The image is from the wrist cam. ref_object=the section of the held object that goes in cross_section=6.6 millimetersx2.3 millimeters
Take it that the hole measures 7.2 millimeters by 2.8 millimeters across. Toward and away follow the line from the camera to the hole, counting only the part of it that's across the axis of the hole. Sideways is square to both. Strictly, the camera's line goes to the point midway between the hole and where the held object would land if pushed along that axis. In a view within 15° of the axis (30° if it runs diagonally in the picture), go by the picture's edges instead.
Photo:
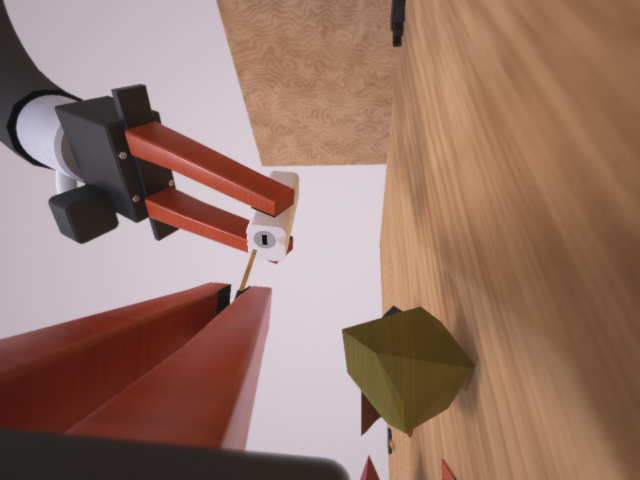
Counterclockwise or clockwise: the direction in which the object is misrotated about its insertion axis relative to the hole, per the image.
clockwise
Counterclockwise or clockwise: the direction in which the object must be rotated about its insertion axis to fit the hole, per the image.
counterclockwise
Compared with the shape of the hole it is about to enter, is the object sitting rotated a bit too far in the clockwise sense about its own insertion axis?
Yes
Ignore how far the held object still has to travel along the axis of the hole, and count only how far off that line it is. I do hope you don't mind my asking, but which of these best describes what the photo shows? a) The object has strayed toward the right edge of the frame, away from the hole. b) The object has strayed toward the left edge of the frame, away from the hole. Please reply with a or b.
b
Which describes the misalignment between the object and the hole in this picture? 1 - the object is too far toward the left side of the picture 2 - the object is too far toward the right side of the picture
1
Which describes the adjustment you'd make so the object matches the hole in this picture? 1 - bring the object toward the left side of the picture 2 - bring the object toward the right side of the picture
2
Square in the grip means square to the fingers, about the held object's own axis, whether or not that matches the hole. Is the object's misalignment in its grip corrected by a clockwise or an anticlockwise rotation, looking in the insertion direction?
Anticlockwise
